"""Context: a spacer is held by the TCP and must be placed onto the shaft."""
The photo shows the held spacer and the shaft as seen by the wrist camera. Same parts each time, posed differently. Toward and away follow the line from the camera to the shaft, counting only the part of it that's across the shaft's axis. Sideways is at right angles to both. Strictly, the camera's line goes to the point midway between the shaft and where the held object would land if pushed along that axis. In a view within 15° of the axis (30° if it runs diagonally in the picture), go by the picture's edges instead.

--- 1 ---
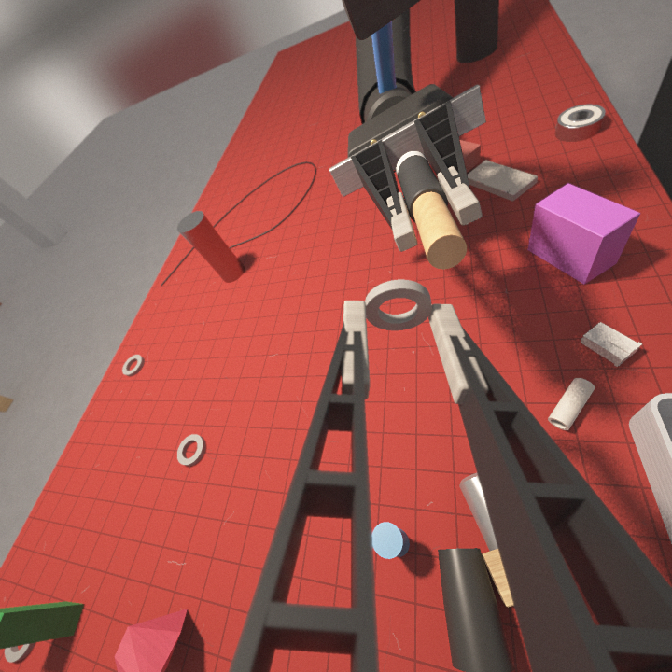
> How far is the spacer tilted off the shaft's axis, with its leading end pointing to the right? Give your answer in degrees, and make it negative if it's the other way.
4

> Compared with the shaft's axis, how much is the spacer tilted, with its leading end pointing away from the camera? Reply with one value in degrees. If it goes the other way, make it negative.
-11

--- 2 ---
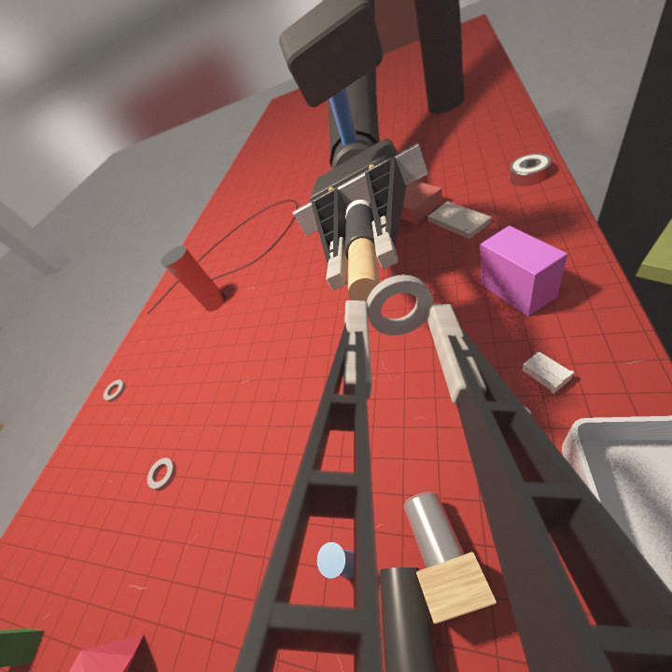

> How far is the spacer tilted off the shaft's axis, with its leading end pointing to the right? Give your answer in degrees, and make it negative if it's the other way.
-8

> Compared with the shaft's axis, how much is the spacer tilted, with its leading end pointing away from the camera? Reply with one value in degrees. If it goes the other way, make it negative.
-2

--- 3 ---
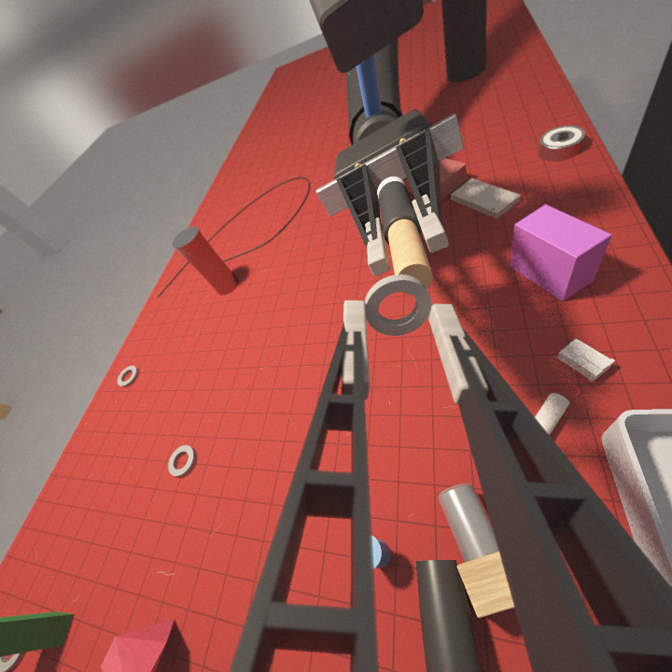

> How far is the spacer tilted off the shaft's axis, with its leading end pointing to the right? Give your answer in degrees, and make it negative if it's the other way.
-5

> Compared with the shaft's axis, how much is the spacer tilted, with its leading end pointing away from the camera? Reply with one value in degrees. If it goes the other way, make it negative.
4

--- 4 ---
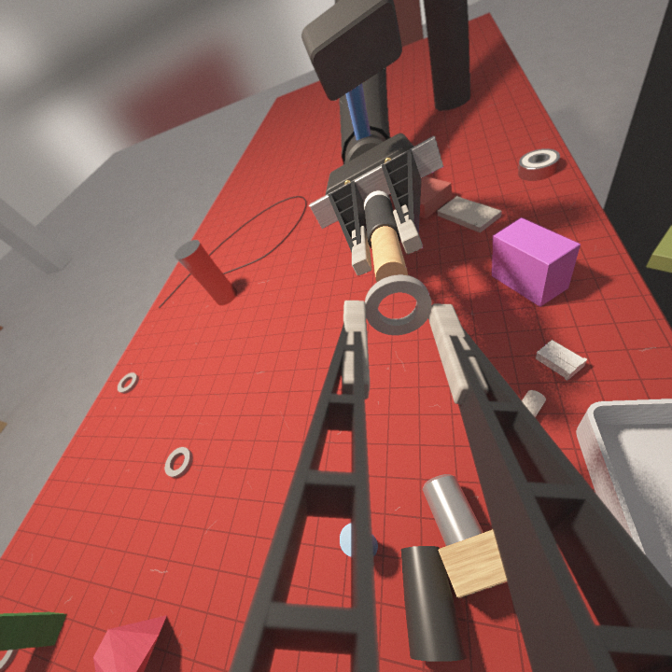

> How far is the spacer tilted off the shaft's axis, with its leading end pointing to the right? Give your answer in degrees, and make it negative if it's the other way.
0

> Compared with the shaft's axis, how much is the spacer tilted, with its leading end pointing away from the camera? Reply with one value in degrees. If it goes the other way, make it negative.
0

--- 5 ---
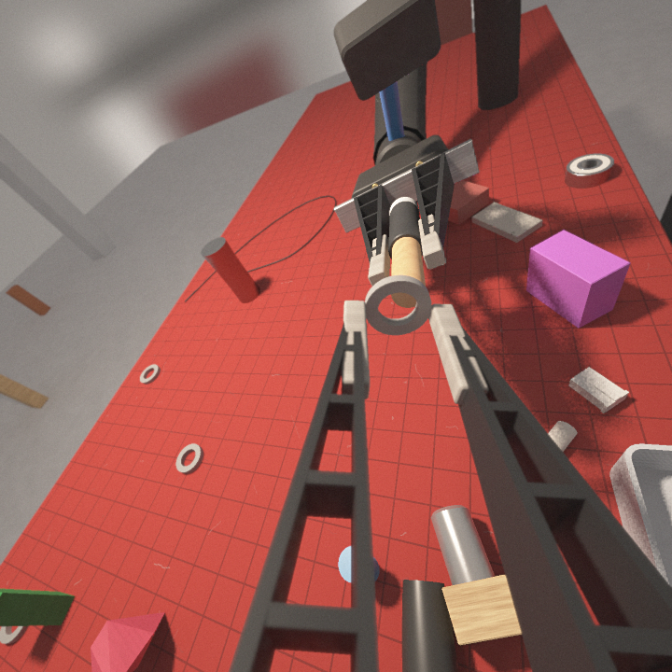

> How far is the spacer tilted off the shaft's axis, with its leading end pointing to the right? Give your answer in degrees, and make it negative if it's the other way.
-6

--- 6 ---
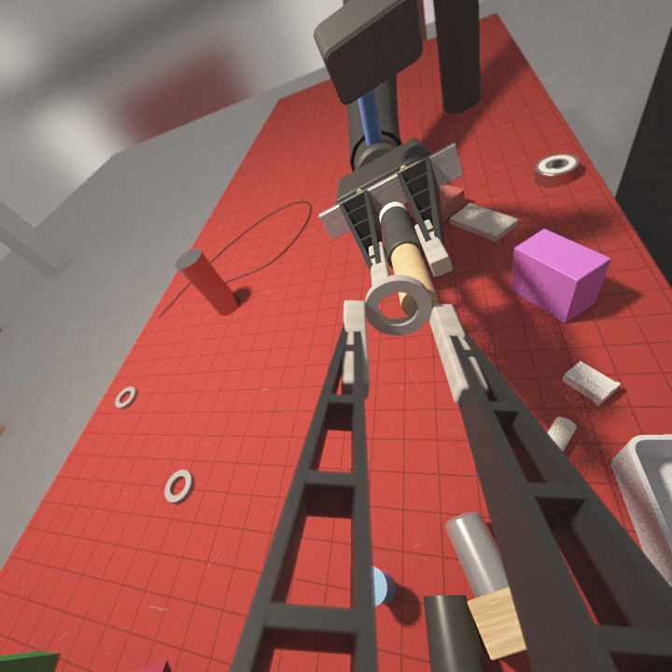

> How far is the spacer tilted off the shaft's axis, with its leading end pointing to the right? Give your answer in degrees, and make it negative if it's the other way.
4

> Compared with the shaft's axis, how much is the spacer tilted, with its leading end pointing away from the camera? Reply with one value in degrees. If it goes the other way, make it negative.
2

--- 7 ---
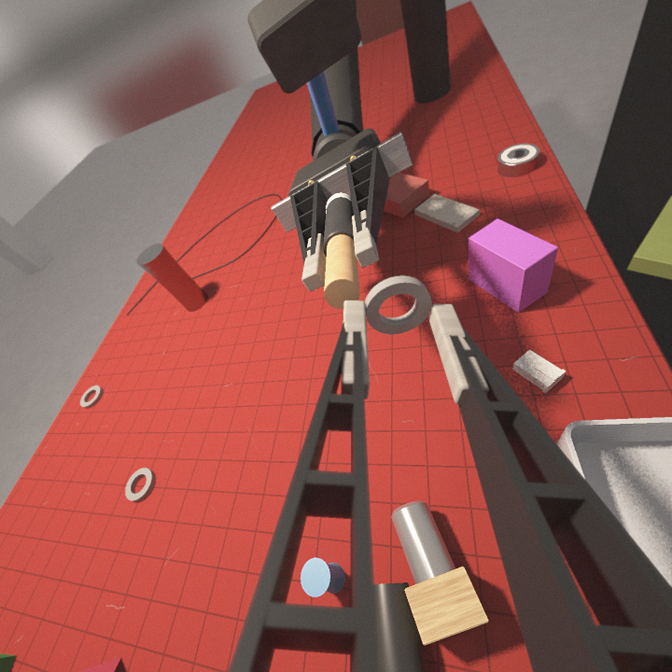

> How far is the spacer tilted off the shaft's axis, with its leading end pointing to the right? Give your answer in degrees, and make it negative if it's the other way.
-5

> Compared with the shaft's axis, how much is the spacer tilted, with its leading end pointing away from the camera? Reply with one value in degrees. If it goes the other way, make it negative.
-4

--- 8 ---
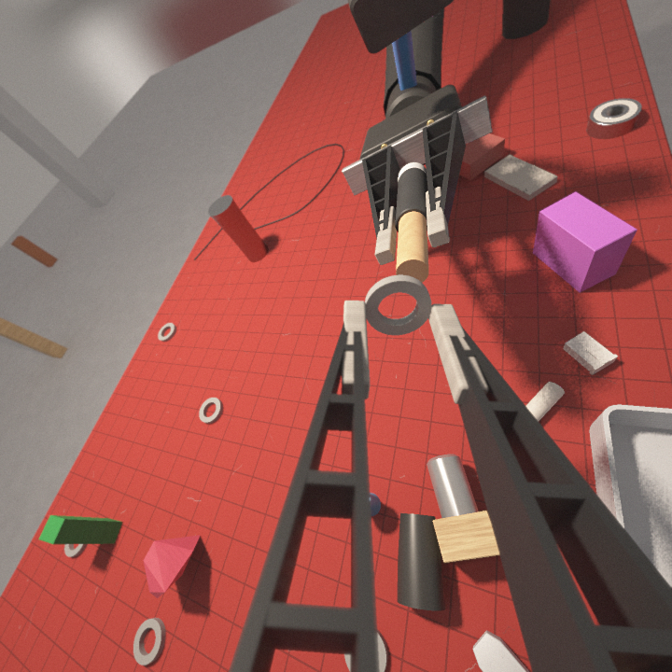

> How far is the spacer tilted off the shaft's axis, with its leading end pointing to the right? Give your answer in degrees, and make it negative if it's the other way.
-8

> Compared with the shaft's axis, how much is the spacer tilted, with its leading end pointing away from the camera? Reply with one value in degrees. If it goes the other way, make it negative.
8
